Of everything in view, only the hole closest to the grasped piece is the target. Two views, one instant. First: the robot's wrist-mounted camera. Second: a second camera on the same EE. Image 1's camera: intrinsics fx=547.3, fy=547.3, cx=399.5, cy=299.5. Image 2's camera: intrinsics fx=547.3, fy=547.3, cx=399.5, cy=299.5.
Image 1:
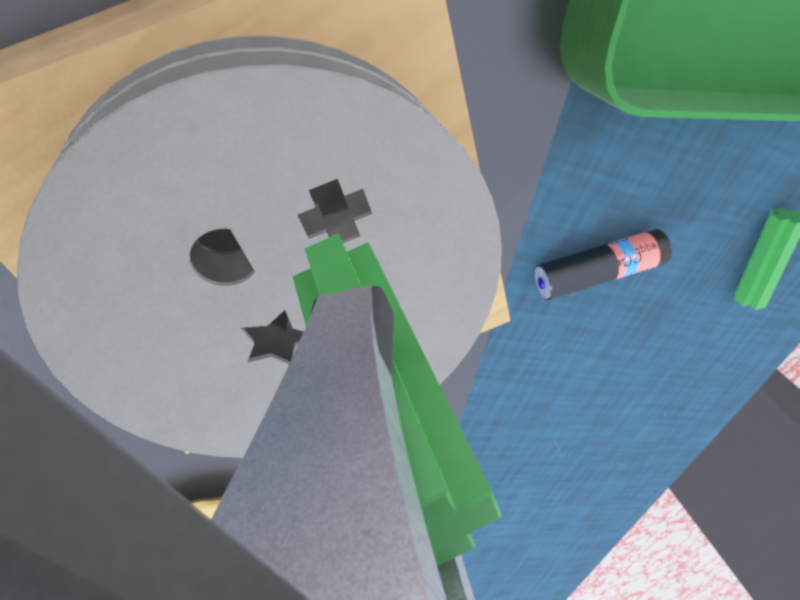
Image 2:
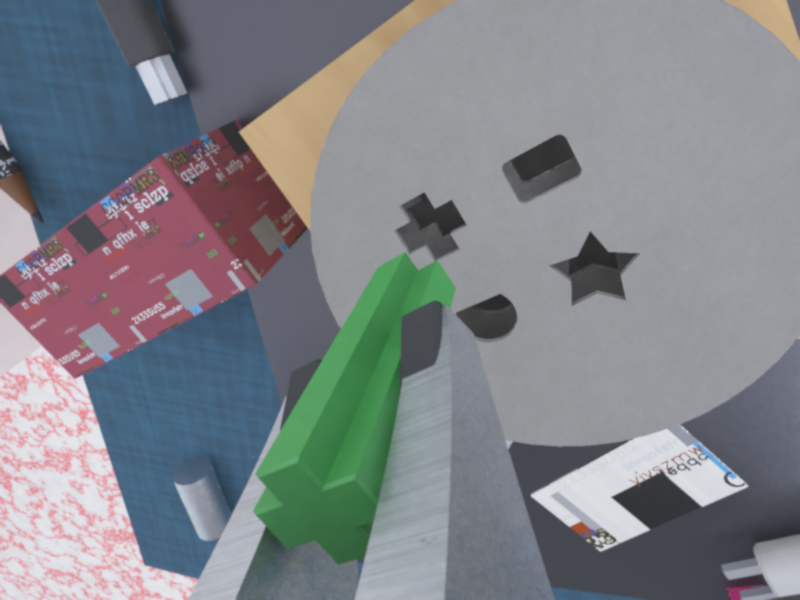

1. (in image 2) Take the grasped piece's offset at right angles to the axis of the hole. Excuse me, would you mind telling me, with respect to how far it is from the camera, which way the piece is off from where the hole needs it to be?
Too far from the camera
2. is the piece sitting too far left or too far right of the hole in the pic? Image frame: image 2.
too far right
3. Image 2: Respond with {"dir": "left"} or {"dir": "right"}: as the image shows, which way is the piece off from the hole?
{"dir": "right"}
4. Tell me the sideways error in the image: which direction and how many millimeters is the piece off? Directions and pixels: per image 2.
Right, 2.2 mm
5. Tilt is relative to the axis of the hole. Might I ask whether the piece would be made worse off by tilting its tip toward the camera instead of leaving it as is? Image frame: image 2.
No
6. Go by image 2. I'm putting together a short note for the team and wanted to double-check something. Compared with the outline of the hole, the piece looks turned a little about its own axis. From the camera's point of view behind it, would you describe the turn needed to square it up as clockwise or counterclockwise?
Clockwise
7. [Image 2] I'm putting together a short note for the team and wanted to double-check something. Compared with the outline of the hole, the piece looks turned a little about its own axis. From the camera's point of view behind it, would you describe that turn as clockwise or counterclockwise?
Counterclockwise
